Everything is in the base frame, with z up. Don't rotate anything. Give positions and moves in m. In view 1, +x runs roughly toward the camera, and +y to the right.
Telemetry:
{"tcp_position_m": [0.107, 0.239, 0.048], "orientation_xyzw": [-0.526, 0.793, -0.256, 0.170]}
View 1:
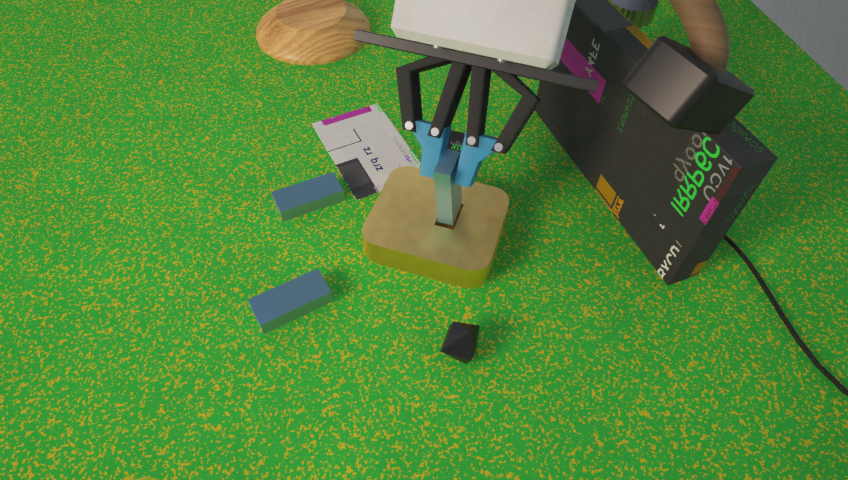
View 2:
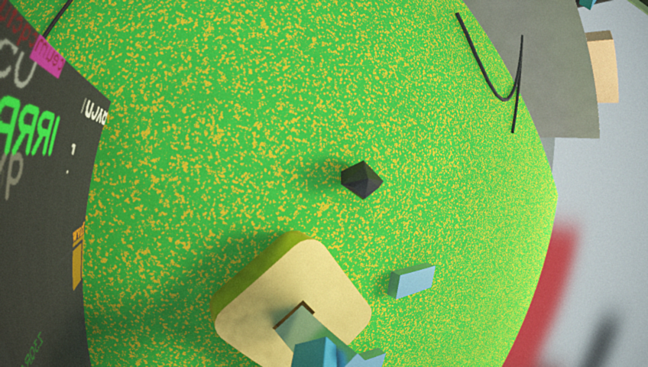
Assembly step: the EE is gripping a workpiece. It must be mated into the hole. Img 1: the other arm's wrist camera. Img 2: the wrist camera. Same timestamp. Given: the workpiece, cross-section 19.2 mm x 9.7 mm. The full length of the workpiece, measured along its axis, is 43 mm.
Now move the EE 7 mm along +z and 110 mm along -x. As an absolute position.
[-0.003, 0.239, 0.055]
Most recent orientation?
[-0.526, 0.793, -0.256, 0.170]
